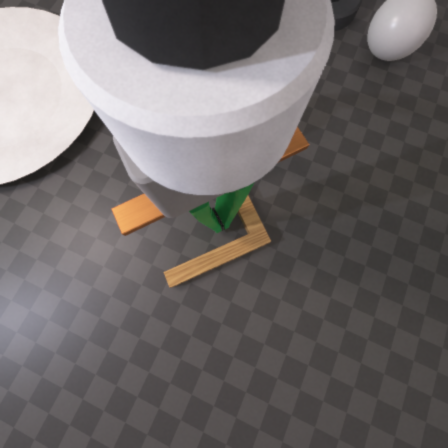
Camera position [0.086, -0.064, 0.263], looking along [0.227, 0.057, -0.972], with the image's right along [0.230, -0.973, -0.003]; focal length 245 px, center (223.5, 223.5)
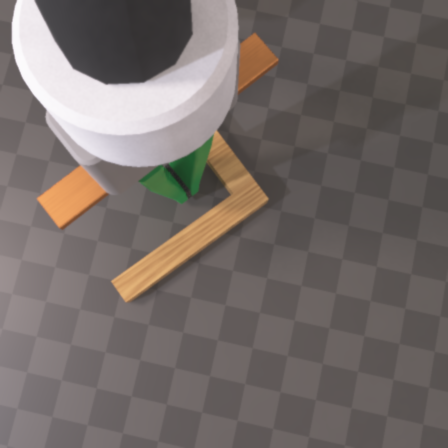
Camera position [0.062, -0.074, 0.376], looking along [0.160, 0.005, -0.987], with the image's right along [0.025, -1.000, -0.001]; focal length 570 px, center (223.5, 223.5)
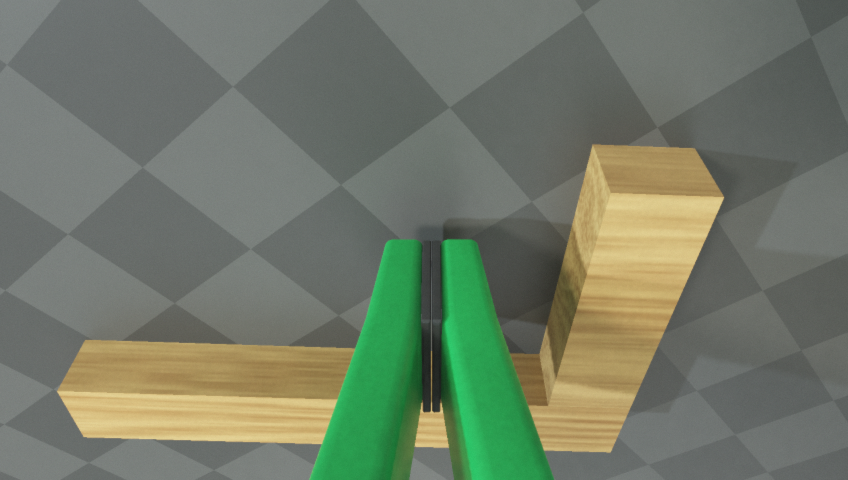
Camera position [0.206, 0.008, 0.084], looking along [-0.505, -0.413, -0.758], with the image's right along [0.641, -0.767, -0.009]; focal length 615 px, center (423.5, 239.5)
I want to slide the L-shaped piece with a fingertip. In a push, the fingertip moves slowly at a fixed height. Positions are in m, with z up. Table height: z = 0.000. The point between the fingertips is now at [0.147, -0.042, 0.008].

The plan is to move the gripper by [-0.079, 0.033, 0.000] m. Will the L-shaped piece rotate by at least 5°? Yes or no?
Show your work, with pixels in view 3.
The push goes from [431, 288] to [81, 415].
In view 3, it goes mostly left.
The center of mass is at [424, 367]. Projected to the push's height, it's at [424, 372].
The push's line passes above the center of mass.
Pushing left, above the center of mass, turns it counterclockwise.
Answer: Yes

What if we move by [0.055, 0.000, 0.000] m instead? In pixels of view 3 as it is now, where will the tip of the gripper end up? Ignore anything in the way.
[703, 64]
